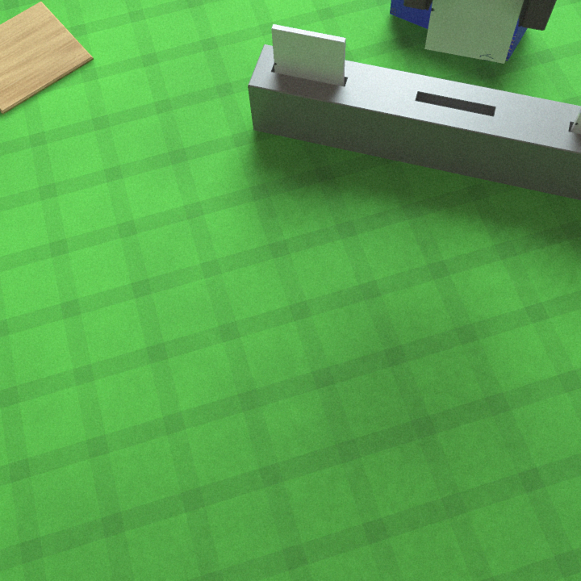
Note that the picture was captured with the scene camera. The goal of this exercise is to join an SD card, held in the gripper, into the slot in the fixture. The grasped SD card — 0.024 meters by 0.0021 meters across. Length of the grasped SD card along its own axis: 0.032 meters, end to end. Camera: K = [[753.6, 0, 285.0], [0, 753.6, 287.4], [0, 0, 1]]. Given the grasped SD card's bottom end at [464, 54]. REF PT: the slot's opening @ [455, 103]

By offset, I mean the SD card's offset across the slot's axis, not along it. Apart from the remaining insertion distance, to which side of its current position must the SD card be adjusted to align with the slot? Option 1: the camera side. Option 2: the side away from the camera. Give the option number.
2

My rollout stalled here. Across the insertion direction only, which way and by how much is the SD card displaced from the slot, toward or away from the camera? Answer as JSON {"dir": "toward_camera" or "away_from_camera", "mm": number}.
{"dir": "toward_camera", "mm": 1}

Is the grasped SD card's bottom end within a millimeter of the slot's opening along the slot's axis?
no

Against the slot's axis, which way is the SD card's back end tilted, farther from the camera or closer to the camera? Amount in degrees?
0°

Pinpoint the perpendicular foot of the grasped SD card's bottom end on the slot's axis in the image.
[467, 53]

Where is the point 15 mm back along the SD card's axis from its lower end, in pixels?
[473, 16]

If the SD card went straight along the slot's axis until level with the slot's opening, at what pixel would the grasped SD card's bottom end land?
[452, 104]

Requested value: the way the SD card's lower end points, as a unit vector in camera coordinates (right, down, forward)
[0.05, 0.43, 0.90]

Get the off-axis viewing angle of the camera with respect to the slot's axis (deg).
40

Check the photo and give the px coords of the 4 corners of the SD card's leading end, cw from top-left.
[426, 44], [505, 58], [504, 64], [424, 49]

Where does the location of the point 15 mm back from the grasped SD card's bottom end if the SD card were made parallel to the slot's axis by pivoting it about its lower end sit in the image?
[473, 16]

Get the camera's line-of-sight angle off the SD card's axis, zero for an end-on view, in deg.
43
